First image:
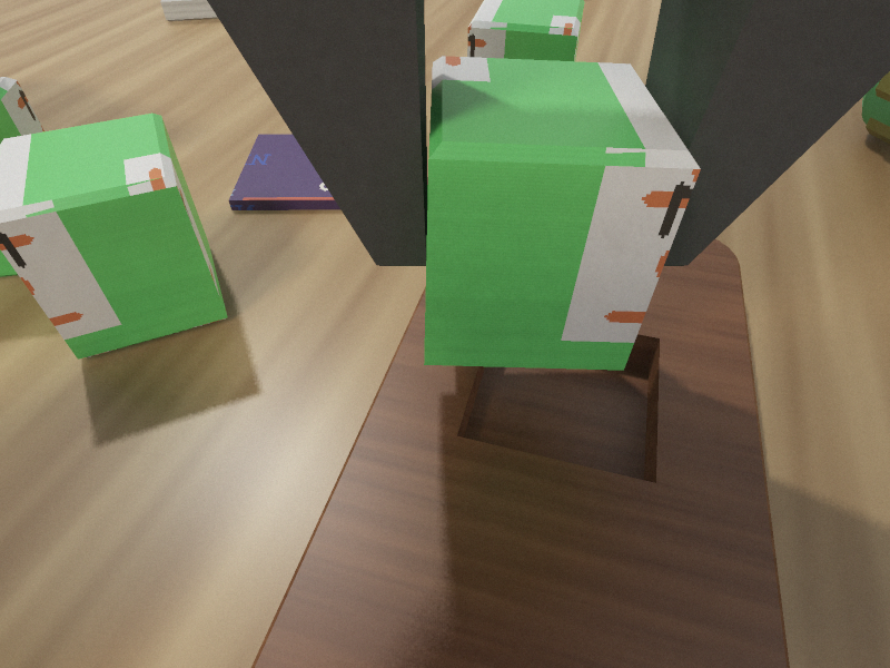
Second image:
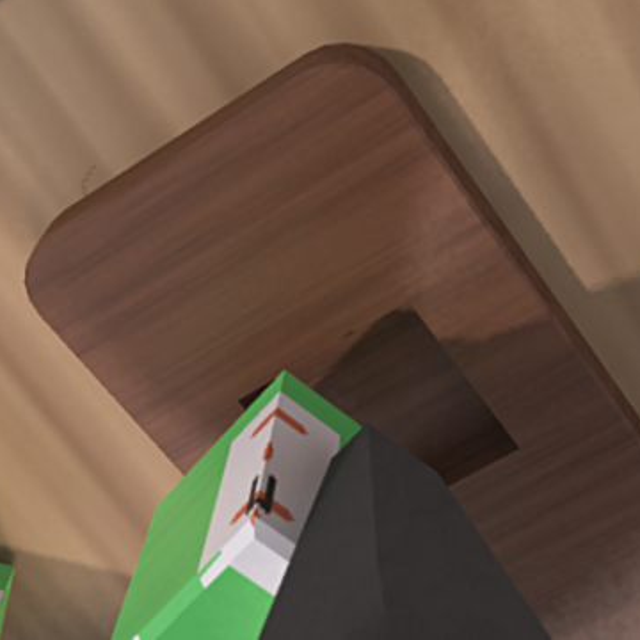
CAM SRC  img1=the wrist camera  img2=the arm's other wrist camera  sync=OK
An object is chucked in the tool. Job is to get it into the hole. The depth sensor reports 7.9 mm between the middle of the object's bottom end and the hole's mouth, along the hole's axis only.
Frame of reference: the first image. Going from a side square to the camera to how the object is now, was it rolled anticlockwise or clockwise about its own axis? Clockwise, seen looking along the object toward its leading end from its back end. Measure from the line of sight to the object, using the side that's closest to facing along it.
anticlockwise

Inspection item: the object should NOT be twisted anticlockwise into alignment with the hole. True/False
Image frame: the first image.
True

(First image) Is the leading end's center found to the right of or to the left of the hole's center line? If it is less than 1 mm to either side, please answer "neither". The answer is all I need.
left

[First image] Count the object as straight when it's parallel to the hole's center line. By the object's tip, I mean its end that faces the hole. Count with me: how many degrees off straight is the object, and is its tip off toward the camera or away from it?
3 degrees, toward the camera.

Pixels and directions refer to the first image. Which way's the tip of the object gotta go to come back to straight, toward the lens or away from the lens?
Away

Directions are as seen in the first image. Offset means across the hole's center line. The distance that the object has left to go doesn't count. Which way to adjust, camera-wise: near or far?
Near.

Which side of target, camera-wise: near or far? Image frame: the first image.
Far.

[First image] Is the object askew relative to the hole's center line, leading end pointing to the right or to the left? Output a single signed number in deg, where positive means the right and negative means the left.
-2
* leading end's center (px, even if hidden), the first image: (514, 308)
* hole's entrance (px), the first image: (566, 383)
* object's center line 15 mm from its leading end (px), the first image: (534, 185)
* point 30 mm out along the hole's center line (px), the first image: (626, 136)
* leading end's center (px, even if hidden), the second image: (301, 491)
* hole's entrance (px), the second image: (380, 424)
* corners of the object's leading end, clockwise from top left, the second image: (287, 377), (431, 483), (314, 597), (172, 499)
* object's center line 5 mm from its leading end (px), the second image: (296, 524)
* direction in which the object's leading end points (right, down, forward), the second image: [0.00, -0.33, 0.94]
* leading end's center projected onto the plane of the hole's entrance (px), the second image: (308, 441)
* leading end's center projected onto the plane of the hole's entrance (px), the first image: (508, 355)

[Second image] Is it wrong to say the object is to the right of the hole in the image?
Yes

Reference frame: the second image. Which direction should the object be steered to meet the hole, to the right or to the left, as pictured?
It should be steered to the right.
